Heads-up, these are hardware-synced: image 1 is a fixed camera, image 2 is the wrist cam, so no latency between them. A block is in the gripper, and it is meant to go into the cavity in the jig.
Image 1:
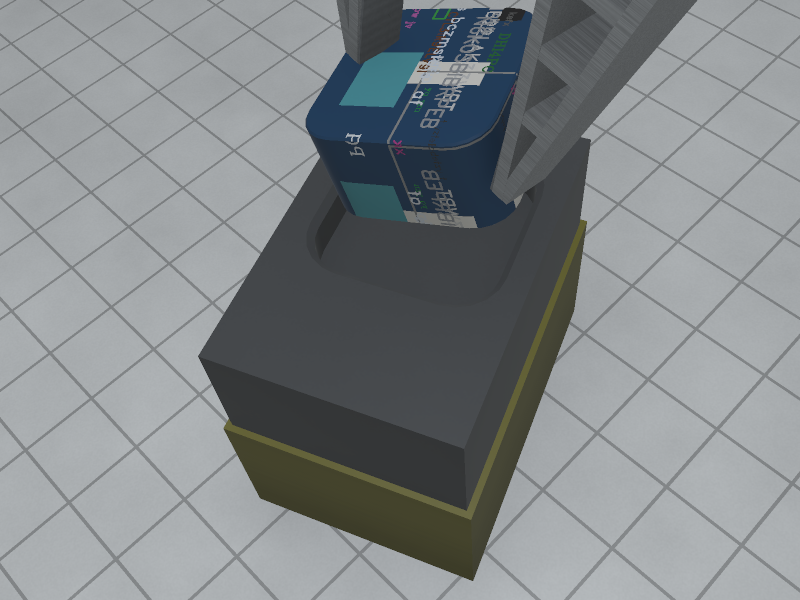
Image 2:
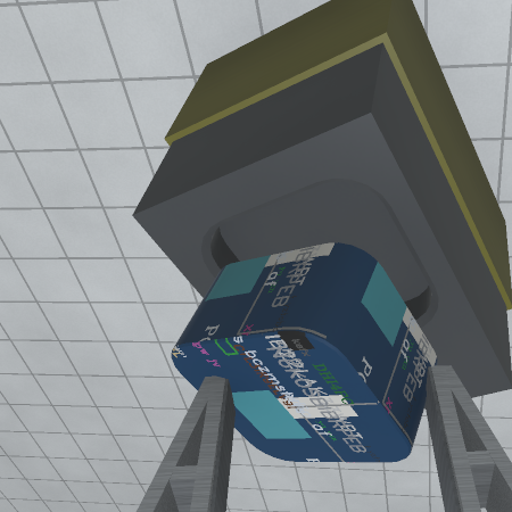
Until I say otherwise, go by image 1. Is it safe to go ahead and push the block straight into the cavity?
No. Swing the block's back end 12° to the right and 6° nearer to the camera, pivoting on its leading end. Move the block 6.9 mm to the left. Then push it straight in.

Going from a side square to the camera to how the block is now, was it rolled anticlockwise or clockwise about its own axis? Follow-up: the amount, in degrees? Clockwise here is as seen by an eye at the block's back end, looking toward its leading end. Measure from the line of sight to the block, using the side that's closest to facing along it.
clockwise, 33°

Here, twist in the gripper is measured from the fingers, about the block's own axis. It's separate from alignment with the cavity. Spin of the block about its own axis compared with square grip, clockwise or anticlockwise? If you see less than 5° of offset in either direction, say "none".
anticlockwise
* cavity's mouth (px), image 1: [426, 209]
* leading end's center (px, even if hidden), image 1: [449, 154]
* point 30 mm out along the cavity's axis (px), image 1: [419, 130]
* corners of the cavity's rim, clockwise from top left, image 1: [376, 121], [548, 164], [484, 311], [298, 255]
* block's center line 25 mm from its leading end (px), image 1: [422, 76]
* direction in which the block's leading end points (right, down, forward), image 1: [0.29, 0.61, 0.74]
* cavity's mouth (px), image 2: [321, 279]
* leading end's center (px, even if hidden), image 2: [328, 321]
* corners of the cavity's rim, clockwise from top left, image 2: [191, 239], [362, 172], [444, 317], [290, 361]
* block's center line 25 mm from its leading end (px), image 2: [292, 401]
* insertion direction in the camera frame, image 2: [0.10, -0.72, 0.69]
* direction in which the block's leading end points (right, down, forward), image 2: [0.31, -0.75, 0.58]
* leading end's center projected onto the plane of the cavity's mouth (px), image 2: [337, 266]
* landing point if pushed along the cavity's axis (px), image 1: [451, 208]

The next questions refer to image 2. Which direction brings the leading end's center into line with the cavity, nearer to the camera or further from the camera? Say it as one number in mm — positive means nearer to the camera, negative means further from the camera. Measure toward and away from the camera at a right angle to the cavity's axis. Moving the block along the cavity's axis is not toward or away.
-5.8

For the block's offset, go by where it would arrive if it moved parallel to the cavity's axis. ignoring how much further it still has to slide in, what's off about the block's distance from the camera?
it's too close

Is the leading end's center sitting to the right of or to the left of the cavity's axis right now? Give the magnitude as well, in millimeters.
right, 3.8 mm

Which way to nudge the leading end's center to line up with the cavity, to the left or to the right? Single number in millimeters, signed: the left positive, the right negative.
3.8
